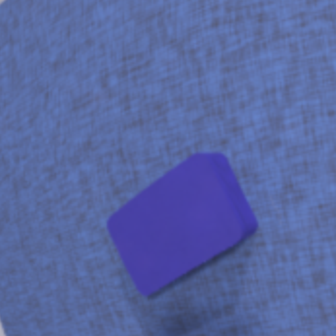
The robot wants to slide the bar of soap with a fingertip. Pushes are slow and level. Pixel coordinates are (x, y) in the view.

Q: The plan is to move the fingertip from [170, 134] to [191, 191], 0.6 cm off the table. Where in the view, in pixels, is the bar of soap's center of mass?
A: [178, 224]

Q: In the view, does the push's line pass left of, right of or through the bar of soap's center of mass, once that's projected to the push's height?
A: Right of it

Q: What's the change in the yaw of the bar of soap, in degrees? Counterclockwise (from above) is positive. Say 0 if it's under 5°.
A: -20
